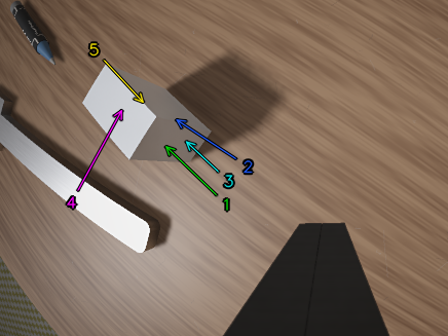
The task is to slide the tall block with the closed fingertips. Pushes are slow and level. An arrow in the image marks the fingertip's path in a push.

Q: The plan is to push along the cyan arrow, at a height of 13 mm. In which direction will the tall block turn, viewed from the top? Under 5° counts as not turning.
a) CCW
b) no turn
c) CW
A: b
